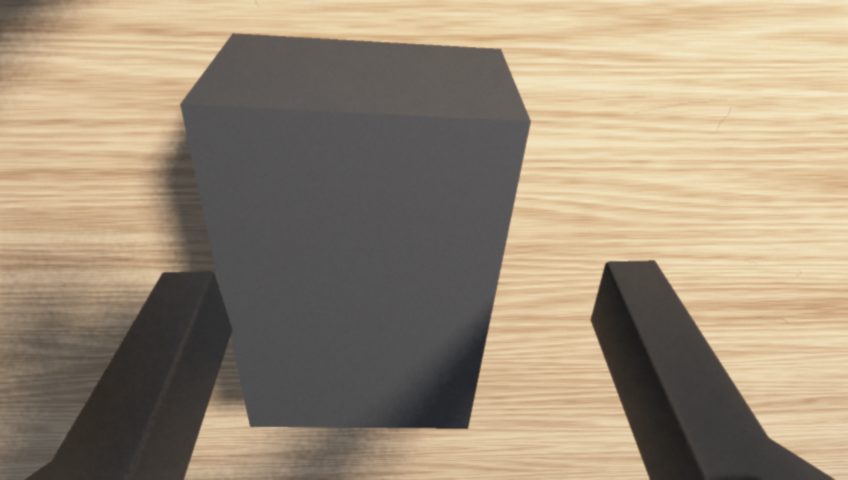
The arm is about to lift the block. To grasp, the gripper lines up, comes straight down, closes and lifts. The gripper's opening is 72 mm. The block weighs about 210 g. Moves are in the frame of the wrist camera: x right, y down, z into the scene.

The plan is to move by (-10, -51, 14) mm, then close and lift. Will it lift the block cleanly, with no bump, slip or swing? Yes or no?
Yes
